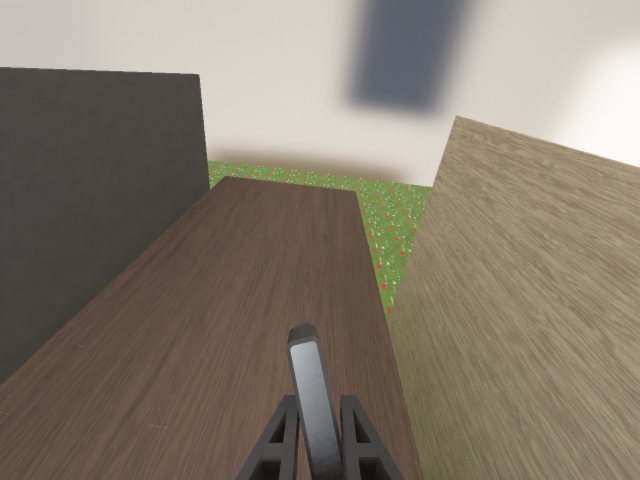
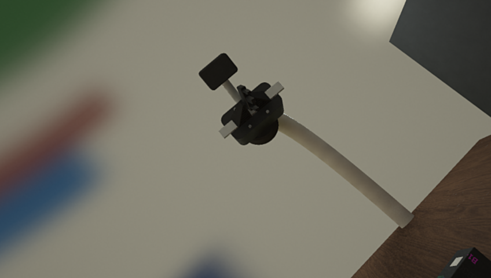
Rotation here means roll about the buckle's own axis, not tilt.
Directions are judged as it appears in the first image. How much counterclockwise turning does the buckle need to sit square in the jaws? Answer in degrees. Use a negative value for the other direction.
-12
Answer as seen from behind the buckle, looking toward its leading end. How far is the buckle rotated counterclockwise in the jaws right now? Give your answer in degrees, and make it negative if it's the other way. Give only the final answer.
12
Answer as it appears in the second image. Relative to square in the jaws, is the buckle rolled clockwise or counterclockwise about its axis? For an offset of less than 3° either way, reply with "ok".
Clockwise
